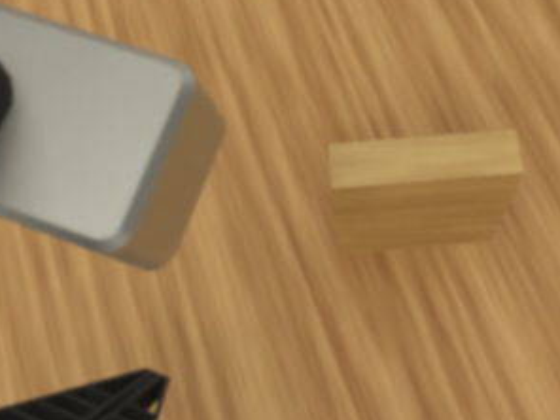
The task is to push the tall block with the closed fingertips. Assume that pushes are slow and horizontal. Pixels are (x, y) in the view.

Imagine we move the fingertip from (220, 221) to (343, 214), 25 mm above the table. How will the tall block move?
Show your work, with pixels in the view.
In the view, it goes mostly right.
The center of mass is at (418, 198). Projected to the push's height, it's at (416, 210).
The push's line passes through the center of mass.
Pushing right, through the center of mass, slides it with almost no turn.
Answer: It slides along with almost no turn.
